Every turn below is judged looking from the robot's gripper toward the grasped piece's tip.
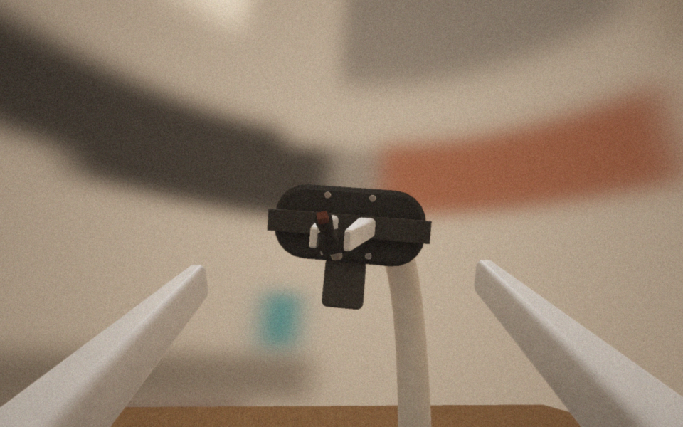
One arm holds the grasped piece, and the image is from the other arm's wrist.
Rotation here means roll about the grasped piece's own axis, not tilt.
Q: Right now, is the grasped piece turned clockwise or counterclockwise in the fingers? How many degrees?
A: Clockwise, 18°
